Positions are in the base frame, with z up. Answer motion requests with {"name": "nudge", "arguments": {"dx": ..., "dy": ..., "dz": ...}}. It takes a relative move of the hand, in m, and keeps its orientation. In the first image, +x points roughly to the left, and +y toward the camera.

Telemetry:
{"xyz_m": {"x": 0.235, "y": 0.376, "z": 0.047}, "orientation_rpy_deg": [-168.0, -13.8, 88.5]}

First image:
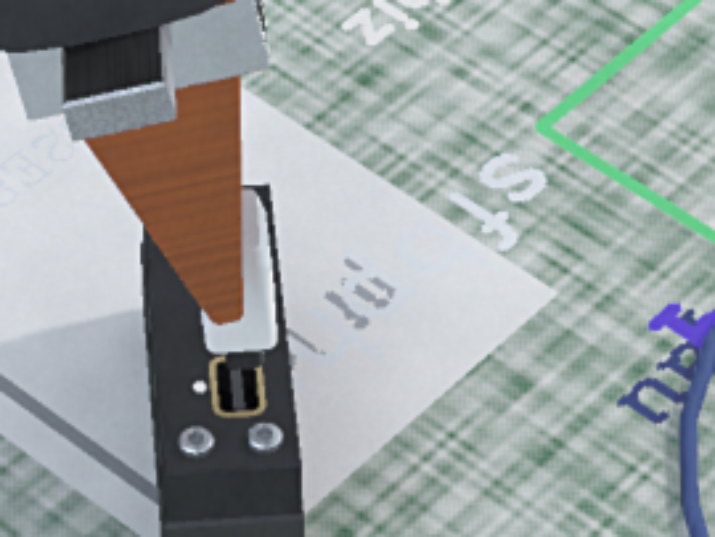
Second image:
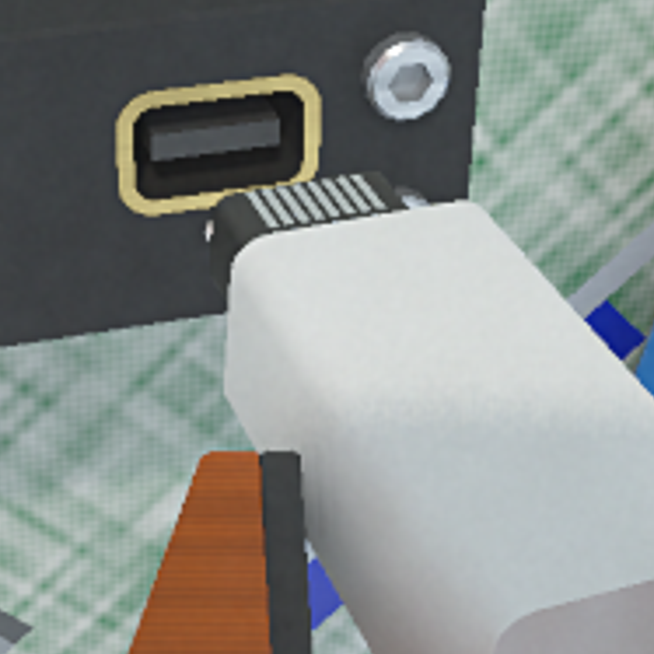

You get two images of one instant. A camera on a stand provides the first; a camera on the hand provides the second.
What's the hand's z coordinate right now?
0.047 m

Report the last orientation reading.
[-168.0, -13.8, 88.5]

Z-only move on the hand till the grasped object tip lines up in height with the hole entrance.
{"name": "nudge", "arguments": {"dx": 0.000, "dy": 0.000, "dz": -0.012}}
